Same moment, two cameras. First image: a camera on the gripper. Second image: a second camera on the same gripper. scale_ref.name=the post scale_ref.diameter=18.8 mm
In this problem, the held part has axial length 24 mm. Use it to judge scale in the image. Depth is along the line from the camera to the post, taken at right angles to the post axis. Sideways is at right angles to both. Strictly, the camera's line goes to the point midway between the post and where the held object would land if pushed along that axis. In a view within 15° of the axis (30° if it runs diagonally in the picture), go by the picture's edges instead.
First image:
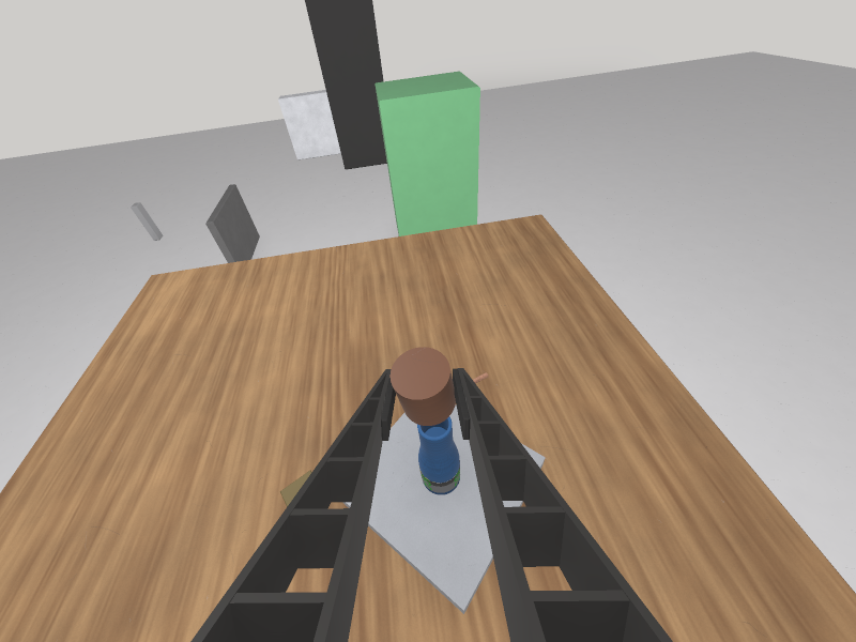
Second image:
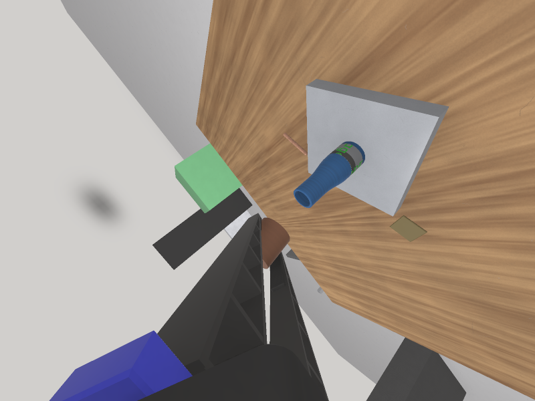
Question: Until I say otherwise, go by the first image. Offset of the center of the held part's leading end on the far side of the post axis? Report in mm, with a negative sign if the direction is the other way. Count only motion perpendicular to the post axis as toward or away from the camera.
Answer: -8.6

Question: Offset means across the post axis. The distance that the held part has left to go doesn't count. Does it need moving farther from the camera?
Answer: Yes.

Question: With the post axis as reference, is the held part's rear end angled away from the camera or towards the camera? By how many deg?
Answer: towards, 5°

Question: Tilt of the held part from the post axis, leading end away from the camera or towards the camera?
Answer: away

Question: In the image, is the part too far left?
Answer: Yes

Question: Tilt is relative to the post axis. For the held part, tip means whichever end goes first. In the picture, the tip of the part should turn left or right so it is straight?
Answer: left

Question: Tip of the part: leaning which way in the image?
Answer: Right

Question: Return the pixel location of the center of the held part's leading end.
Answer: [429, 400]

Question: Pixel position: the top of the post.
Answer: [434, 423]

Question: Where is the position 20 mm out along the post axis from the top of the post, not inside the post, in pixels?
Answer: [431, 403]

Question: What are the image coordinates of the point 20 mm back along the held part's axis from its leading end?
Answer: [421, 377]

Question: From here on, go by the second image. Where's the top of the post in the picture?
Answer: [302, 198]

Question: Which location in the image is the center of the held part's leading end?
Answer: [276, 229]

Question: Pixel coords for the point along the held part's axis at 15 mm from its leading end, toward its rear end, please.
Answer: [262, 245]

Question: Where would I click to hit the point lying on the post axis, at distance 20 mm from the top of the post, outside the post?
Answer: [284, 214]

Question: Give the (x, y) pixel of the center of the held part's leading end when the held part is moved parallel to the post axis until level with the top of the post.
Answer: [309, 199]

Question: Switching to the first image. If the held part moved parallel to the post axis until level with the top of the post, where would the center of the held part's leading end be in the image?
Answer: [434, 438]
